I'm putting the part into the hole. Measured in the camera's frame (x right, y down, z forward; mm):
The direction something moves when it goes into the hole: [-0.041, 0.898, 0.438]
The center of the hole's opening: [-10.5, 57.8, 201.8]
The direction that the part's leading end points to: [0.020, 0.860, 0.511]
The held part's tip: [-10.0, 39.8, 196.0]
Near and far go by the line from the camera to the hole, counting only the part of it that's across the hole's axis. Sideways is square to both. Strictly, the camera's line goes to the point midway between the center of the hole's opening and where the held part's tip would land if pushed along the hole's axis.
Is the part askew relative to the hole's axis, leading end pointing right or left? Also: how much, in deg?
4° right
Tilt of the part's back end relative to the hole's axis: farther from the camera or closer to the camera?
Closer
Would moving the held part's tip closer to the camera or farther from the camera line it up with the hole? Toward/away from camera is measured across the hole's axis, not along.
Closer
